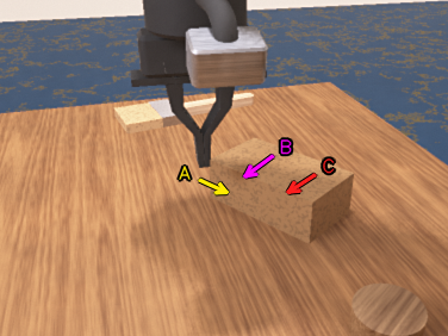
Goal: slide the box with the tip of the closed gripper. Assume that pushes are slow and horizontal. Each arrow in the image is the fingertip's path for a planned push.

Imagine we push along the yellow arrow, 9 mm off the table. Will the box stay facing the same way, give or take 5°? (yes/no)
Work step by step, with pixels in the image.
The push goes from [200, 180] to [226, 192].
In the image, it goes mostly right.
The center of mass is at [279, 185]. Projected to the push's height, it's at [278, 195].
The push's line passes below the center of mass.
Pushing right, below the center of mass, turns it counterclockwise.
Answer: no
